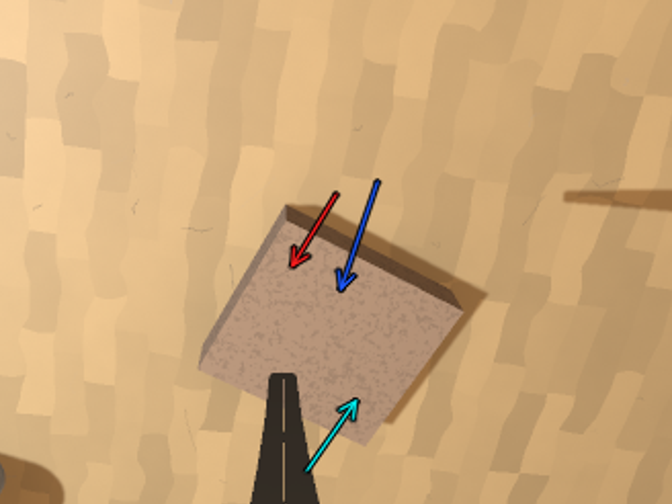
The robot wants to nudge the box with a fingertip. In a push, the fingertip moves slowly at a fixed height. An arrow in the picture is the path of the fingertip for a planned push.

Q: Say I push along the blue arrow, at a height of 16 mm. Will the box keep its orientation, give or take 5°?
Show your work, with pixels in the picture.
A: The push goes from (377, 181) to (340, 288).
In the picture, it goes mostly down.
The center of mass is at (326, 329). Projected to the push's height, it's at (327, 333).
The push's line passes through the center of mass.
Pushing down, through the center of mass, slides it with almost no turn.
Answer: Yes.
